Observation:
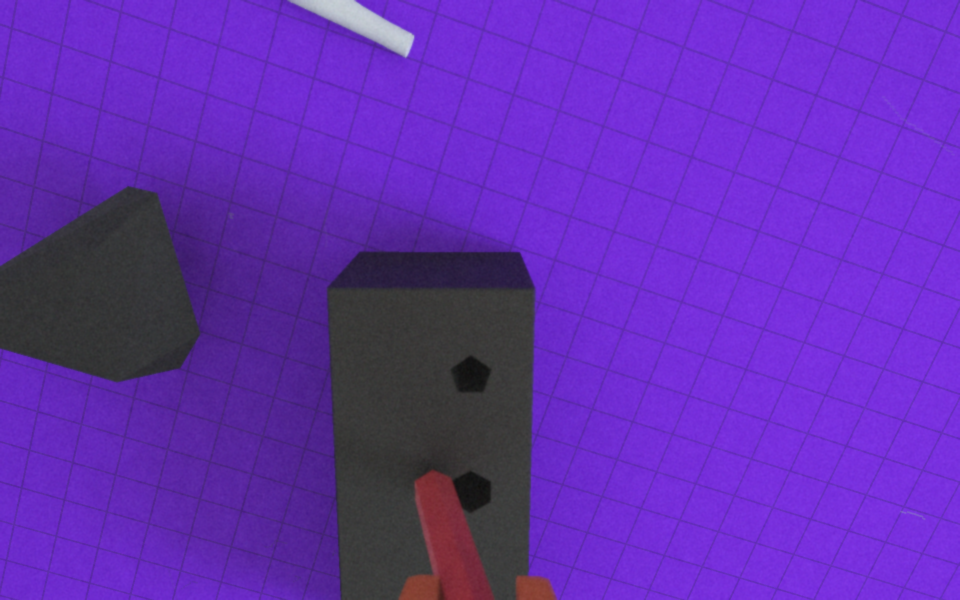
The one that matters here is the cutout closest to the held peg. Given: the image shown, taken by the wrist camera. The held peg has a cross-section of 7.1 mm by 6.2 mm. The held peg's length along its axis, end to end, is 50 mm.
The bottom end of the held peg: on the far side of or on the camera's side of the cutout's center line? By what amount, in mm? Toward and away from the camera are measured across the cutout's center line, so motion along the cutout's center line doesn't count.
1.7 mm to the camera's side
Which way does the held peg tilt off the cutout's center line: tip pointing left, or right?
left
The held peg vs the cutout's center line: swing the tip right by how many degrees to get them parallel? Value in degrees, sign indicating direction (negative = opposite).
11
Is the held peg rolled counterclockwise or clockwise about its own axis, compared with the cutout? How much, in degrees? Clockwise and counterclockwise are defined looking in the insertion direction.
0°
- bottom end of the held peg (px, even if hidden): (432, 487)
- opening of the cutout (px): (470, 492)
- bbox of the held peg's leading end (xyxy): [417, 472, 447, 502]
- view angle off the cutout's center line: 28°
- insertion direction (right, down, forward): [-0.02, -0.23, 0.97]
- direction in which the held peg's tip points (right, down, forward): [-0.21, -0.24, 0.95]
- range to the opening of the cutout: 13.1 cm
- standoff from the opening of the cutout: 2.2 mm
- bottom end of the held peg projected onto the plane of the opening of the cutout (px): (433, 481)
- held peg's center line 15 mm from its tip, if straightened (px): (427, 535)
